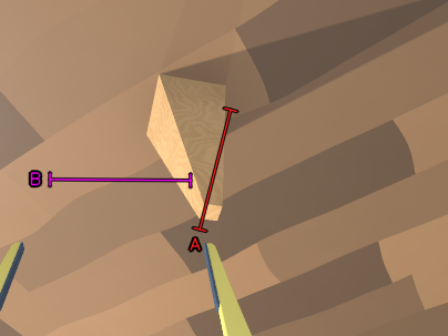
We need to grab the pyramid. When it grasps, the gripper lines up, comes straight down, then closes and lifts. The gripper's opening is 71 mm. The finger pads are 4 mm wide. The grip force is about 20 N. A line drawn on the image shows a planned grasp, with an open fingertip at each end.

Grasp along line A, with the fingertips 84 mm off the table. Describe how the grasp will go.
It's held firmly, and lifts cleanly.
